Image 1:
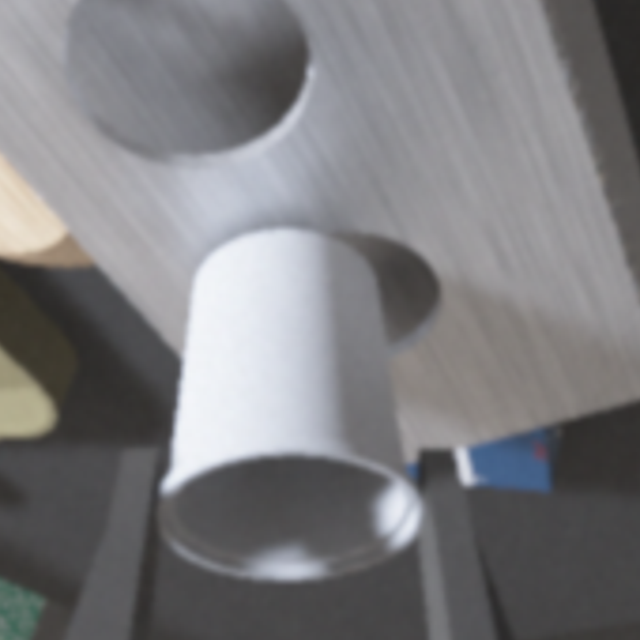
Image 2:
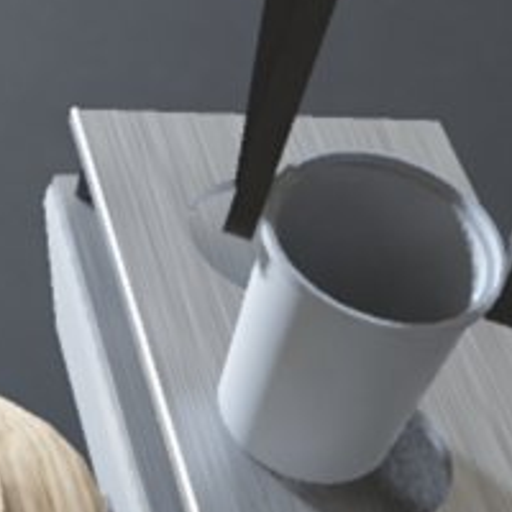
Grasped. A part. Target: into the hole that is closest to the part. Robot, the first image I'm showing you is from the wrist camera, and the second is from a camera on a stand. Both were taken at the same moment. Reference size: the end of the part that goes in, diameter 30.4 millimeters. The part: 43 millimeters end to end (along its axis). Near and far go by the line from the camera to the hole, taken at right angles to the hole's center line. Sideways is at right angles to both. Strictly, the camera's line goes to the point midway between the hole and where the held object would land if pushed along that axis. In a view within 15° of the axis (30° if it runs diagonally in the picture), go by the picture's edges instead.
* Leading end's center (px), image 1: (286, 294)
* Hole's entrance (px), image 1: (344, 305)
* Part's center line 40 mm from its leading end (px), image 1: (289, 503)
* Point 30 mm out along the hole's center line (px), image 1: (351, 448)
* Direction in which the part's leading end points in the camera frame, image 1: [-0.01, -0.84, 0.54]
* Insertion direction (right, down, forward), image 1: [-0.01, -0.81, 0.58]
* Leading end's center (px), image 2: (306, 411)
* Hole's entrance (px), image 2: (357, 448)
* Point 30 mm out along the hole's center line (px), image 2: (414, 323)
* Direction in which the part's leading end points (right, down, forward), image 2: [-0.18, 0.66, 0.72]
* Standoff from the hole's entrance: 1.0 mm
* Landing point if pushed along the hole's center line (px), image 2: (304, 415)
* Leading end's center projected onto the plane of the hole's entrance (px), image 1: (286, 290)
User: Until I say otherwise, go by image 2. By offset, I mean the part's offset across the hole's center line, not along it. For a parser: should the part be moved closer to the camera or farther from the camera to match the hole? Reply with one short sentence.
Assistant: It should be moved closer to the camera.
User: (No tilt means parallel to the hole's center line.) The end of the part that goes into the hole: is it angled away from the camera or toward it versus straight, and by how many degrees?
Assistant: Away from the camera, 3°
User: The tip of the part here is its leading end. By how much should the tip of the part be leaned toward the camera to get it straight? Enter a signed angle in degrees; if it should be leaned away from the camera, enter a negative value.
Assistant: 3°
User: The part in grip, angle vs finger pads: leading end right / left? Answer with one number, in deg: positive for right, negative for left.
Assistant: -1
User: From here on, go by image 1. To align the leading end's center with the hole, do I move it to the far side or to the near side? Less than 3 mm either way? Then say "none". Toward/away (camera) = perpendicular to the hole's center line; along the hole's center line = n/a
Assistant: Far side
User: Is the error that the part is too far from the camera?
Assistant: No
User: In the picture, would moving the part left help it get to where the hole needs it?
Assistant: No
